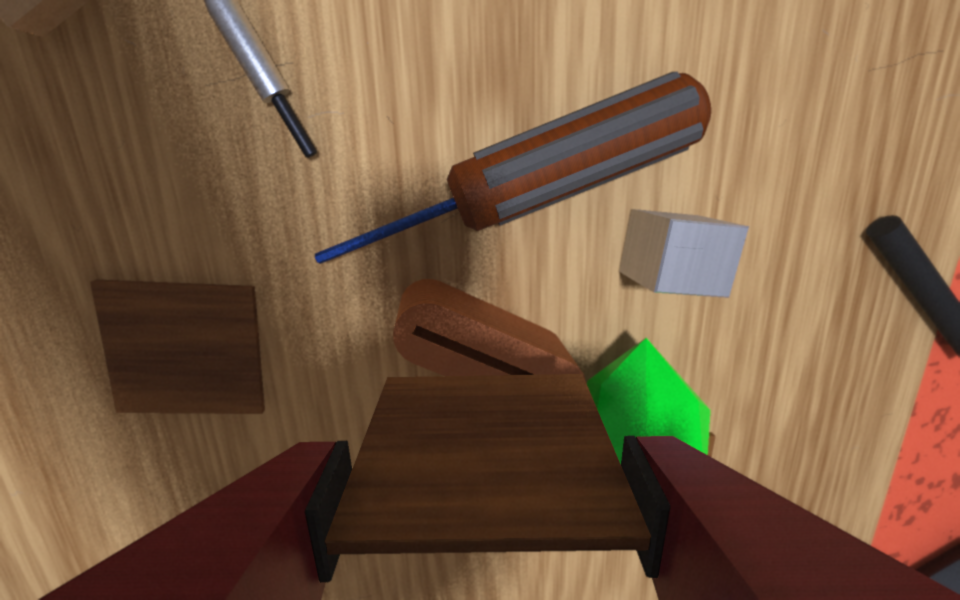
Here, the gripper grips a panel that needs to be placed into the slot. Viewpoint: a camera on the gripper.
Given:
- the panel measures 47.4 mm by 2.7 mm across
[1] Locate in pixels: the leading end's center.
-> (484, 380)

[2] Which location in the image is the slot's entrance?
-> (488, 360)

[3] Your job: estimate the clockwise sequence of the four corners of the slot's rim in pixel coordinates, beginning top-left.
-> (416, 325), (559, 385), (554, 393), (412, 334)

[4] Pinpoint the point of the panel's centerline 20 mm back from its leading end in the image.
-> (485, 431)

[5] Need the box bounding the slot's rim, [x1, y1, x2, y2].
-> [412, 325, 559, 393]

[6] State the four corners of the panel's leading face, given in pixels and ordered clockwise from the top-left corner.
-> (387, 376), (582, 373), (581, 383), (388, 386)

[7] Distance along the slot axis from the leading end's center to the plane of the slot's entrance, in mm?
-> 22.4 mm

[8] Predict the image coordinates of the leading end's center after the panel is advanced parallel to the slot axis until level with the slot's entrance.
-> (476, 343)

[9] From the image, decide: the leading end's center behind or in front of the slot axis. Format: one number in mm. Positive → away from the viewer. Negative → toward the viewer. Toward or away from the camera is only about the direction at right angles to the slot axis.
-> -6.3

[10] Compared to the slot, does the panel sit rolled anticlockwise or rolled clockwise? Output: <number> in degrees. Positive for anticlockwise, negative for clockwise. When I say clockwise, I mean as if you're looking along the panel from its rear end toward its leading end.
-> 28

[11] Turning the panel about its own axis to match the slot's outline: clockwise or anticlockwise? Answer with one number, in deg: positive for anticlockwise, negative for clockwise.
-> -28

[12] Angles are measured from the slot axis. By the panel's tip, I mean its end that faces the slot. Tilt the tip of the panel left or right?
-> Left

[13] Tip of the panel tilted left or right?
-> Right

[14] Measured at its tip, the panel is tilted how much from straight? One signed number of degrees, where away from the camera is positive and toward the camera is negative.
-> -2°

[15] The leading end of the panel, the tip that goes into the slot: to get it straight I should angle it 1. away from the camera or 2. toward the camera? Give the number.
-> 1

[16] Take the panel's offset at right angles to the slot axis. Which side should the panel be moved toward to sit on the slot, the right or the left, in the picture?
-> right

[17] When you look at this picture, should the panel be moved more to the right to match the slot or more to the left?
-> right

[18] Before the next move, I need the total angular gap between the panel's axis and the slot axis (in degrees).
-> 6
